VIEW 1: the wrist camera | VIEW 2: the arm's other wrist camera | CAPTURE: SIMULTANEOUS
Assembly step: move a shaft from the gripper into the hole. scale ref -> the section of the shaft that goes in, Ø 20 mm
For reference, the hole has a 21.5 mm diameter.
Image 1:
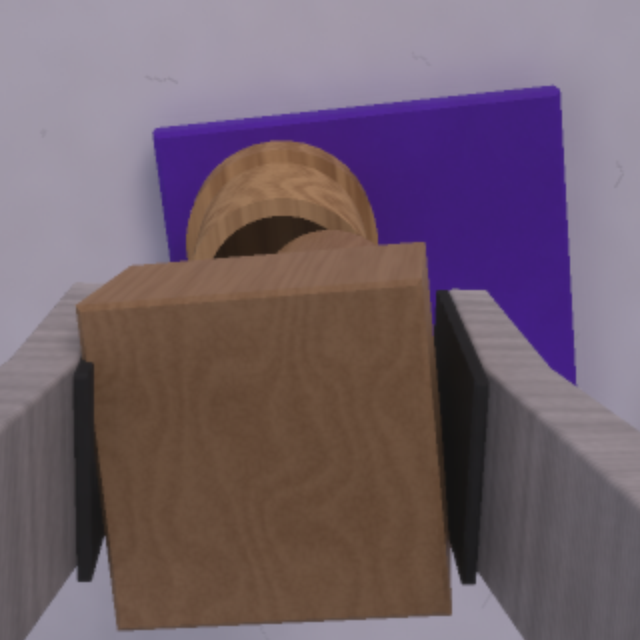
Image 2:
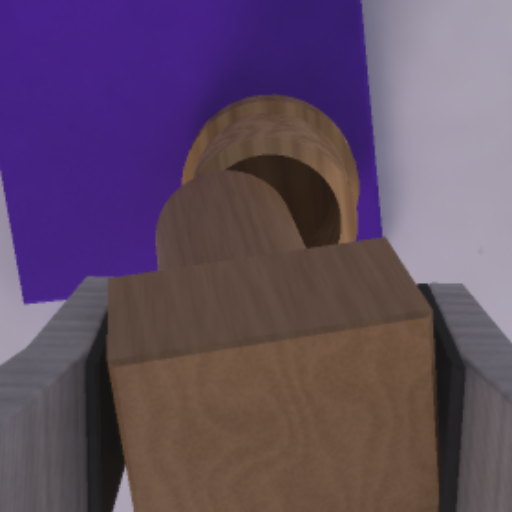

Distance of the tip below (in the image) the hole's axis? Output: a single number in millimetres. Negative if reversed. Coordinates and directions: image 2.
0

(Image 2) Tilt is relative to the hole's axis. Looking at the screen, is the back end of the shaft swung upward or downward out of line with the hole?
downward

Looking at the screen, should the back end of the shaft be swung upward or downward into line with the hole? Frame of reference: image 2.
upward

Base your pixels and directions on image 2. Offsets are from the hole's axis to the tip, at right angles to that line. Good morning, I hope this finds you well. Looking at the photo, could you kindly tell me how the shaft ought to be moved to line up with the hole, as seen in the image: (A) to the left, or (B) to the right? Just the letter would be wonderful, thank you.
B

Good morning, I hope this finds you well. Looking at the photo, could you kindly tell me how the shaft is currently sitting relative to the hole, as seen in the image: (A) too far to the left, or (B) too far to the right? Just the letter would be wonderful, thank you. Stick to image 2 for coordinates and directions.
A

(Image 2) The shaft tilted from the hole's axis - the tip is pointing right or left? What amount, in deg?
Left, 7.6°

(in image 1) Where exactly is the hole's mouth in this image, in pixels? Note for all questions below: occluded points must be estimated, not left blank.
(282, 290)

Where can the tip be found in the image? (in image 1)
(331, 303)

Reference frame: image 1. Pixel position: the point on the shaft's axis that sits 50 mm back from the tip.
(283, 415)

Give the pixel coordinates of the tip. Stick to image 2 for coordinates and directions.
(225, 236)

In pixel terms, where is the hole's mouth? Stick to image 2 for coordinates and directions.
(270, 224)

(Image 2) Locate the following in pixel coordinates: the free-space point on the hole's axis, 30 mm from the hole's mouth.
(269, 284)

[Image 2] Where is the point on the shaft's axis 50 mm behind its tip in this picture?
(270, 406)

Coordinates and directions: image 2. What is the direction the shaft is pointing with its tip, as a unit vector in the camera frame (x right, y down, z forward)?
[-0.17, -0.34, 0.93]

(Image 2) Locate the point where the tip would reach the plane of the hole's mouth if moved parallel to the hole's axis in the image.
(226, 225)

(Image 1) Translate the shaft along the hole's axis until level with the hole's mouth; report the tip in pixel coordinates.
(329, 289)

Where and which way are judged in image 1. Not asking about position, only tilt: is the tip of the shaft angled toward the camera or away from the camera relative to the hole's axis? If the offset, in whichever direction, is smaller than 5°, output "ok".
Away

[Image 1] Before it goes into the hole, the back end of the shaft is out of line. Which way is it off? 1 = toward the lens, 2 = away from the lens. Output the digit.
1
